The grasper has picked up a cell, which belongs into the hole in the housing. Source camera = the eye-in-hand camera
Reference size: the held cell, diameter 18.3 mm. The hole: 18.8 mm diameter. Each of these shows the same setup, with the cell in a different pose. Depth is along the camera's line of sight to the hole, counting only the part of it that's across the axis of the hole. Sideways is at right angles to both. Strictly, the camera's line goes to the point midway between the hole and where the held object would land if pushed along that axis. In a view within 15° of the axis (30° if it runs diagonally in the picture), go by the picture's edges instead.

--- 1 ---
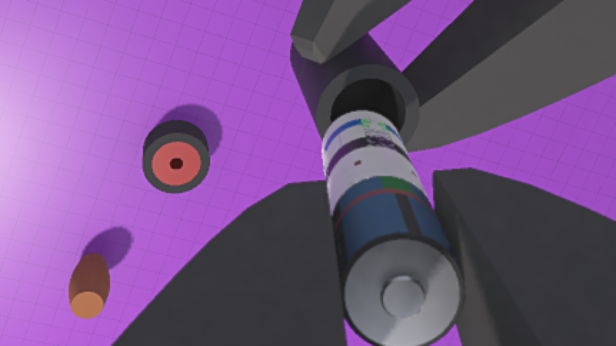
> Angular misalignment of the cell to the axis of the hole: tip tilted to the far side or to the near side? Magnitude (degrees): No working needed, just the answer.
far side, 8.8°
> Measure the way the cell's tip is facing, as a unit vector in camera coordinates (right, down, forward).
[0.01, -0.12, 0.99]

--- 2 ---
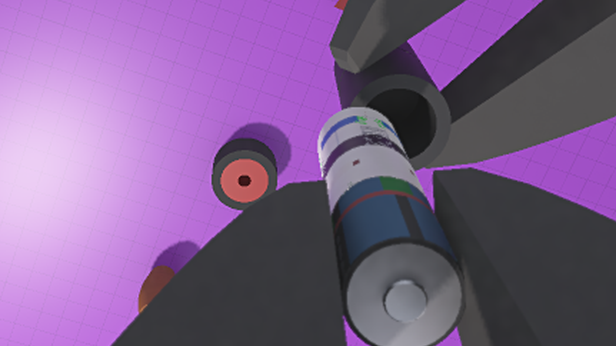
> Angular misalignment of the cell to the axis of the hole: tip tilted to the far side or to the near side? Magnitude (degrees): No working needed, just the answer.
far side, 2.1°
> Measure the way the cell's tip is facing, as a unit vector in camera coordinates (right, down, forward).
[-0.01, -0.15, 0.99]

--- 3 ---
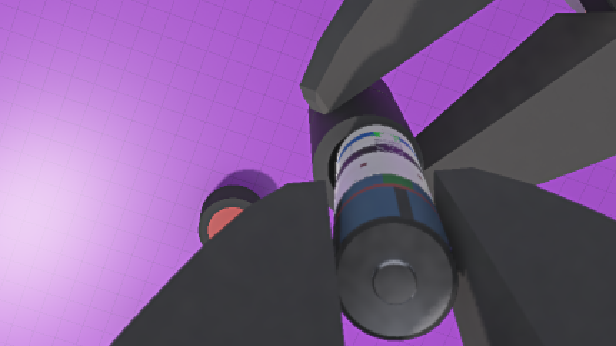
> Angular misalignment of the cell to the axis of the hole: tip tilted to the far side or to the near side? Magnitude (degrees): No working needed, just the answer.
far side, 6.2°
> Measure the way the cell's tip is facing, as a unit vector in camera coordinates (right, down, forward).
[0.08, -0.04, 1.00]

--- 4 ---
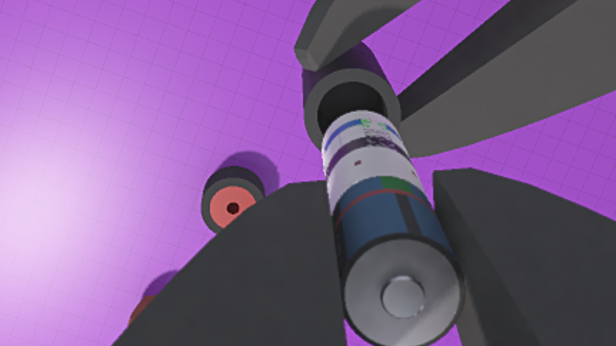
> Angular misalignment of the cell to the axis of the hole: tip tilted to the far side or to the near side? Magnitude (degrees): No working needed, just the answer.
0.0°
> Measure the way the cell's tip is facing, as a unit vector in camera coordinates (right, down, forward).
[0.01, -0.12, 0.99]
